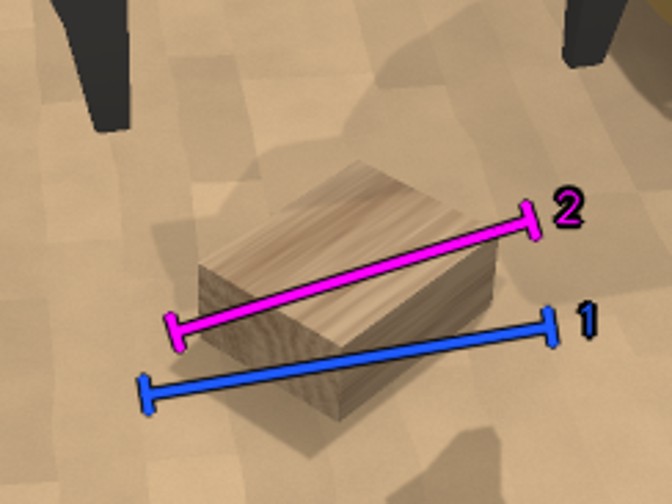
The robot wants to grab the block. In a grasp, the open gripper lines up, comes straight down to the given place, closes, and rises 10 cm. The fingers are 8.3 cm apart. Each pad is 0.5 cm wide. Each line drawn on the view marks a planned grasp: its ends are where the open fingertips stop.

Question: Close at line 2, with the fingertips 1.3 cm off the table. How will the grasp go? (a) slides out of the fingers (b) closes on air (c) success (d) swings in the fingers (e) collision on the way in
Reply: c
